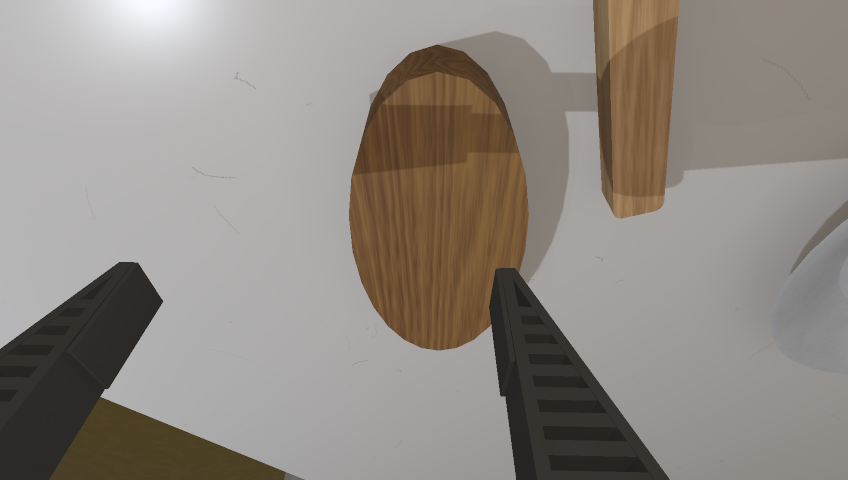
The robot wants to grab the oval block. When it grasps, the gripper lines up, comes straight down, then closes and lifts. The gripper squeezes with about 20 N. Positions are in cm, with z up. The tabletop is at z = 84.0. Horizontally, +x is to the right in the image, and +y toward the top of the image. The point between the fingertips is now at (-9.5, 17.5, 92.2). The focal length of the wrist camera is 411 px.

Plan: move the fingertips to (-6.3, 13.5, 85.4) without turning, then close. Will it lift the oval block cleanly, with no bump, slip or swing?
Yes

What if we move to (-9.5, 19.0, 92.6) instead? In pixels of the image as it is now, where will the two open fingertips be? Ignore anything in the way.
(115, 255) and (500, 261)

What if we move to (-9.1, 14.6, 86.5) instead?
(261, 228) and (481, 232)

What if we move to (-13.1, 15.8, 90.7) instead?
(91, 283) and (372, 288)

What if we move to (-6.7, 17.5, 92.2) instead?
(253, 283) and (596, 289)

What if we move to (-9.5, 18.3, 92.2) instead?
(139, 263) and (495, 269)

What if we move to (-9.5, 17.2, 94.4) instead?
(109, 362) and (500, 369)

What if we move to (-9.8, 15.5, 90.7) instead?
(193, 290) and (472, 295)
